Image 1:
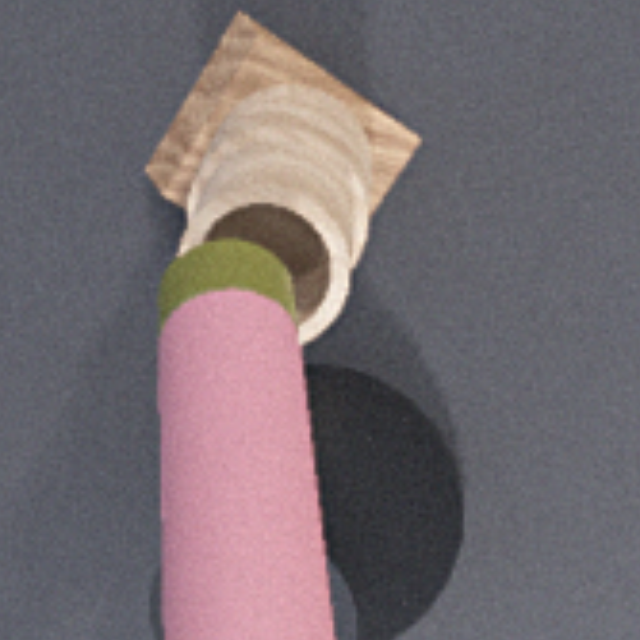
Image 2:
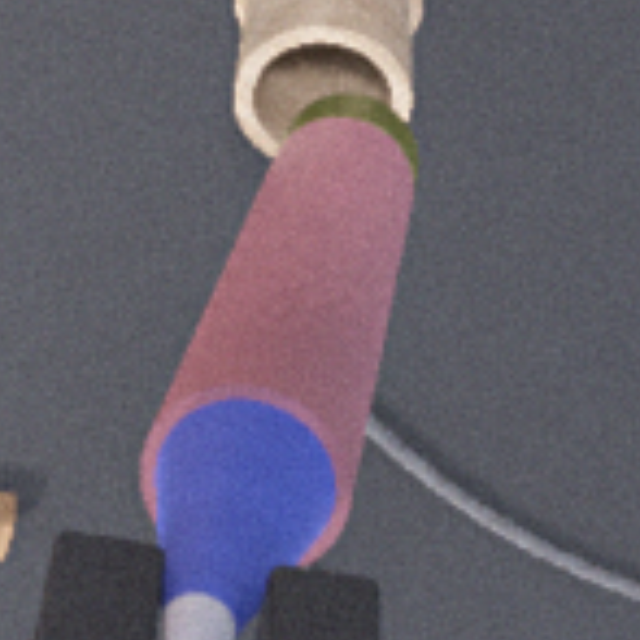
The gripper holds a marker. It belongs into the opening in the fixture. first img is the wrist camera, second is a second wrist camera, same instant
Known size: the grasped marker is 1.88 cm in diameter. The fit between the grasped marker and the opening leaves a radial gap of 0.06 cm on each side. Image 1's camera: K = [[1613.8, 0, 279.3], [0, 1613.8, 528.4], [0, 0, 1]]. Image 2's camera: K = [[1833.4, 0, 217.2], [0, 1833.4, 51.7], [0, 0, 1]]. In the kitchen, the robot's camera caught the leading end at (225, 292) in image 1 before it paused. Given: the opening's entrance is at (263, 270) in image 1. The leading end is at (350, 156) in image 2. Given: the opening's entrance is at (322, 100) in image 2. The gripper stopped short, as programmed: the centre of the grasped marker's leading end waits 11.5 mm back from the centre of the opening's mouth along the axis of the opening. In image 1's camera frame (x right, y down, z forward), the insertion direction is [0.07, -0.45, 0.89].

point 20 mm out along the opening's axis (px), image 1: (251, 316)
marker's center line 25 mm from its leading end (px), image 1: (233, 408)
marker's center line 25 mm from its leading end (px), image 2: (330, 219)
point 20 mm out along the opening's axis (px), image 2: (317, 188)
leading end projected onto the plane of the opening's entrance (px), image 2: (352, 107)
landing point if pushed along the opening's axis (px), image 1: (233, 266)
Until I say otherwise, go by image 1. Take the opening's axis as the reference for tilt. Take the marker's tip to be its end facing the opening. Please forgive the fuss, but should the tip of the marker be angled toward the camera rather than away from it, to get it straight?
No
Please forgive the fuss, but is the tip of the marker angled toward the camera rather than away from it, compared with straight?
Yes
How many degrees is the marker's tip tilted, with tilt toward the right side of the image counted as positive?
-12°
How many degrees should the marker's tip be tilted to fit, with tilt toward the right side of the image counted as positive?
12°
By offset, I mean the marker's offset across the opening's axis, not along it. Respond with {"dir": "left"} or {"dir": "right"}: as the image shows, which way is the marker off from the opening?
{"dir": "left"}
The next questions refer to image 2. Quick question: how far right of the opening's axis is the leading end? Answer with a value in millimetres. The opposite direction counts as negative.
4
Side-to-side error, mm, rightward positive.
4 mm
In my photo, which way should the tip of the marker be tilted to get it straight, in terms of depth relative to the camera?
Toward the camera
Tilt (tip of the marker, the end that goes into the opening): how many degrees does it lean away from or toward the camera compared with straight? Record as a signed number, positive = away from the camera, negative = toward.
19°
